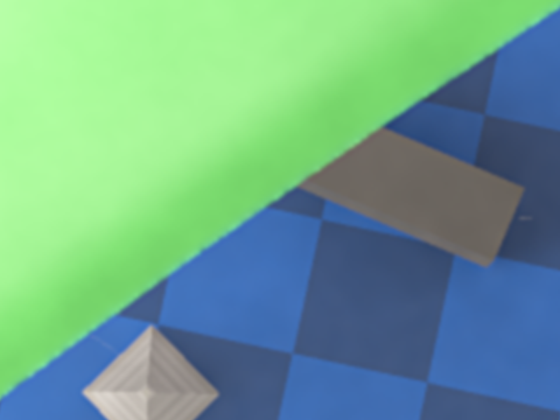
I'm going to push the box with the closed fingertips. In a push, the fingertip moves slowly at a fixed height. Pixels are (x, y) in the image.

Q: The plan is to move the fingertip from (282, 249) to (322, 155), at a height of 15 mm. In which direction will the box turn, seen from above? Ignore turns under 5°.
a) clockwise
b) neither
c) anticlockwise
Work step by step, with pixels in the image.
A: In the image, it goes mostly up.
The center of mass is at (405, 186).
The push's line passes left of the center of mass.
Pushing up, left of the center of mass, turns it clockwise.
Answer: a
